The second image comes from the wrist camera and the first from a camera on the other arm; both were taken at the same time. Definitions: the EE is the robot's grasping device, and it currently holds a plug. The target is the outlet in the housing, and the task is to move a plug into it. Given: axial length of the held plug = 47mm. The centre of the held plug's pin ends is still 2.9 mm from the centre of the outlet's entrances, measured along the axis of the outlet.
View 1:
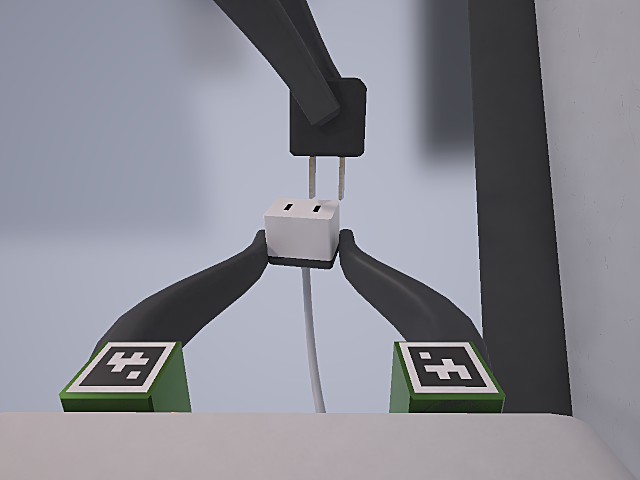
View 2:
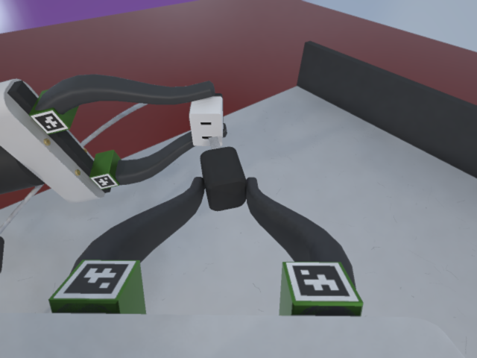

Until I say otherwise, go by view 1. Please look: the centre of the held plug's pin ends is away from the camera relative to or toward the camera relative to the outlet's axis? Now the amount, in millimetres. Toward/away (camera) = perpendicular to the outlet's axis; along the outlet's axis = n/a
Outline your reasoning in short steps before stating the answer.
View 1: tip at (326, 198), outlet at (302, 207)
View 2: tip at (213, 144), outlet at (206, 130)
Let g be the gap along the axis, d the offset away from view 1's camera, and s the offset to the right in view 1
s ≈ 10.5 mm
In view 1 it looks 3.3 mm out along the axis: 0.93 g + 0.37 d - 0.01 s = 3.3
In view 2 it looks 5.8 mm across the axis (right is positive): 0.93 d + 0.37 s = 5.8
Solving: g = 2.8 mm, d = 2.1 mm
Final answer: Away, 2.1 mm

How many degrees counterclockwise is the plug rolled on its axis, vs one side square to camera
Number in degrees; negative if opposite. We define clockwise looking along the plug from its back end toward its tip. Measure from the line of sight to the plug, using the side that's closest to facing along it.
-10

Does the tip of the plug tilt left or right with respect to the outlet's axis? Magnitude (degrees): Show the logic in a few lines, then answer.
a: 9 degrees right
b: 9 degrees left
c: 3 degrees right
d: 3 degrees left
Tip at (326, 198)
30 mm back along its center line: (328, 126)
If it were straight, that would be at (324, 127)
The difference has a component of 4.0 px right
At about 2.48 px/mm, that's 4.0 / 2.48 = 1.6 mm
Its back end leans asin(1.6 / 30) = 3° that way, so its tip points left
Final answer: d

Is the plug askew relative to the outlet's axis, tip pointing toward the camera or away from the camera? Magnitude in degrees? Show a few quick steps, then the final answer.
If it were straight, the plug would be seen about 69° from end-on
It's seen about 83° from end-on
Its back end leans 83 - 69 = 14° away from the camera, so its tip points toward the camera
Final answer: Toward, 14 degrees
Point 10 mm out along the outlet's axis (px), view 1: (301, 185)
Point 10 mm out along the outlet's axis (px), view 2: (205, 140)
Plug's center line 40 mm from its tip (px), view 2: (225, 188)
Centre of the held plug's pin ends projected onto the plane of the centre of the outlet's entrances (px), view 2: (213, 141)
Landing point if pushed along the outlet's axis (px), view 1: (326, 205)

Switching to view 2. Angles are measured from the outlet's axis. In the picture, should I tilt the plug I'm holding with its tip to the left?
No

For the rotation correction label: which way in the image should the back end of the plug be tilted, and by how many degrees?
Left, 14°
